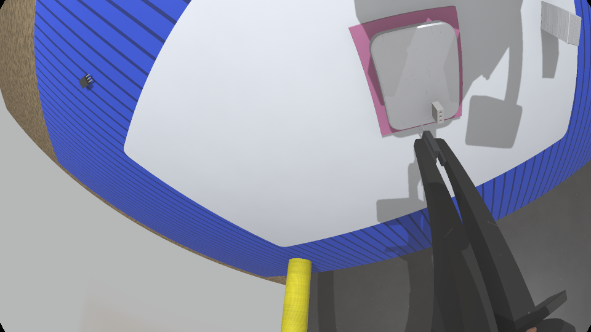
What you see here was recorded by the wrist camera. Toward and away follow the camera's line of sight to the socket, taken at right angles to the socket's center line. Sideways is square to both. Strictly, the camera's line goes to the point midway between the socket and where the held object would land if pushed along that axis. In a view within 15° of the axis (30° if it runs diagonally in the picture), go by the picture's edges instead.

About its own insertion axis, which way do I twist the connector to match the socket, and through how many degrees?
Counterclockwise, through 16 degrees.
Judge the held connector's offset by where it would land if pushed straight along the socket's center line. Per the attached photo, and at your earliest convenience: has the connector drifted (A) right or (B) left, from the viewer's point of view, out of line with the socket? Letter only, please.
B
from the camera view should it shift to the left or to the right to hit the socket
to the right
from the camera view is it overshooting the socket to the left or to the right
to the left
